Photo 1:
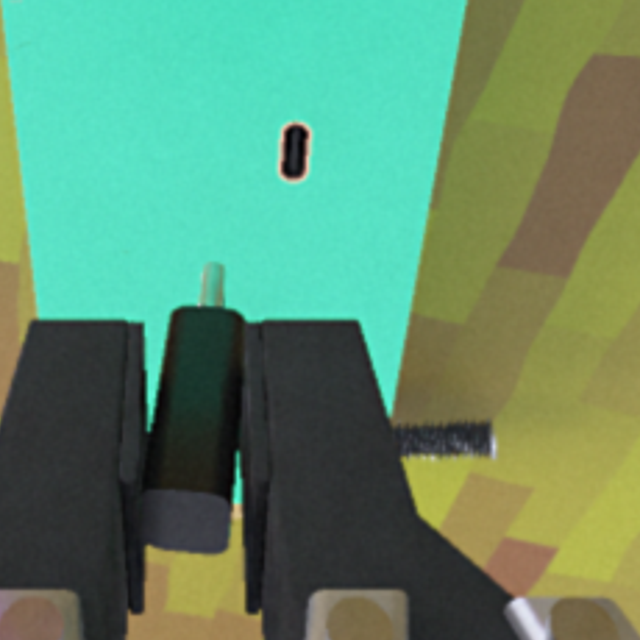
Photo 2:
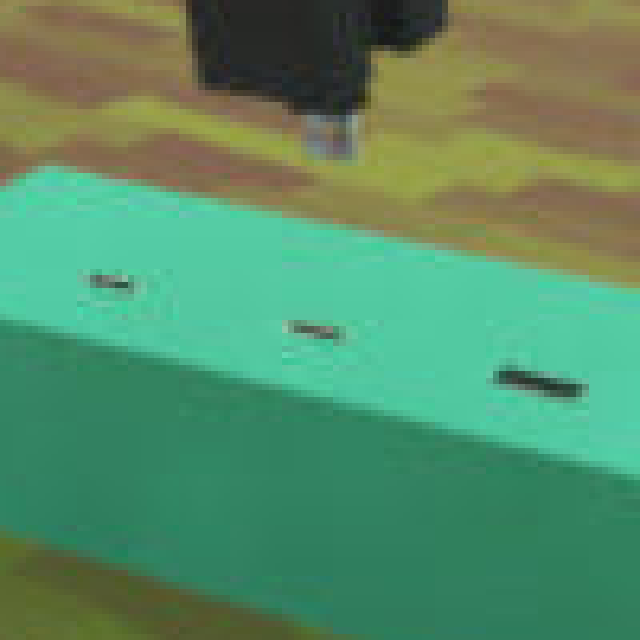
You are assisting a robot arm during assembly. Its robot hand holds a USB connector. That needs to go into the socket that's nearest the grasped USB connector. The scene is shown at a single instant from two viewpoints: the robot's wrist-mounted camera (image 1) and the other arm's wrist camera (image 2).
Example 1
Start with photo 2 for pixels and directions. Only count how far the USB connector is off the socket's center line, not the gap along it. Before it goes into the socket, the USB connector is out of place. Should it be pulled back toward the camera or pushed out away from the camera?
Pulled back
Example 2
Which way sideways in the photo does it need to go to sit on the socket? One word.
left
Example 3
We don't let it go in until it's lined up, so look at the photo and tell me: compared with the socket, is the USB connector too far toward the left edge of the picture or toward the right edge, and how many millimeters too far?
Toward the right edge, 2.9 mm
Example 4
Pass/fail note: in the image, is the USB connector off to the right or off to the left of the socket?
Off to the right
